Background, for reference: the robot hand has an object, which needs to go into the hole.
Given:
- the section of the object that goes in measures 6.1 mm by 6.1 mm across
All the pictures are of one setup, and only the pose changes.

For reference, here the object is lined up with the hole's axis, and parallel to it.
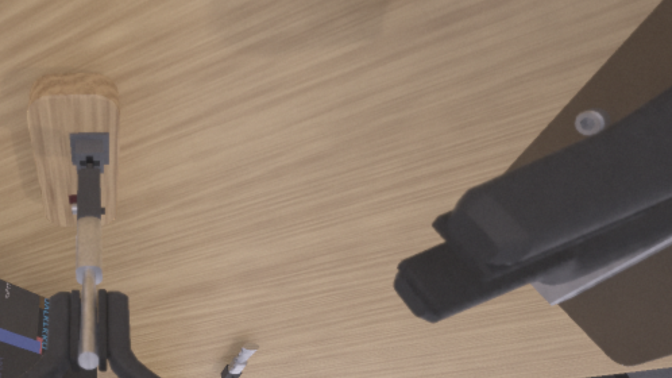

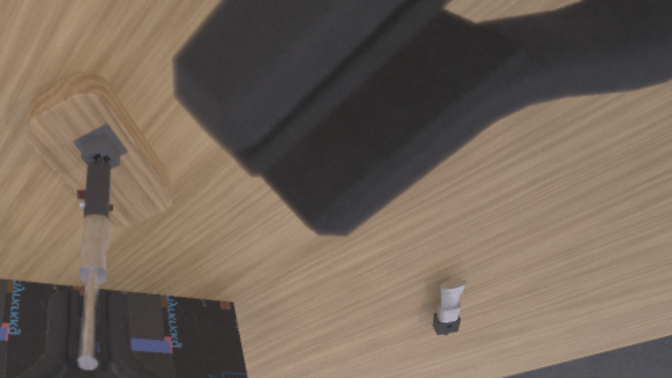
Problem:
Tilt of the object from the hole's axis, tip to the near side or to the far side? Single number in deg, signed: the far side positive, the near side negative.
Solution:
-4
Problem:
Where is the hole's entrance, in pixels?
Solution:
(100, 161)

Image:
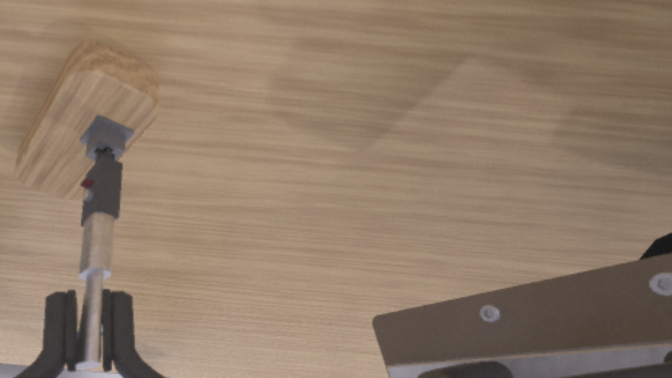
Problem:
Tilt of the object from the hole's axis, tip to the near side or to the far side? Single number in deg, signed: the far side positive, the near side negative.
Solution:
0
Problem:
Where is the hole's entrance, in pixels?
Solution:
(104, 153)
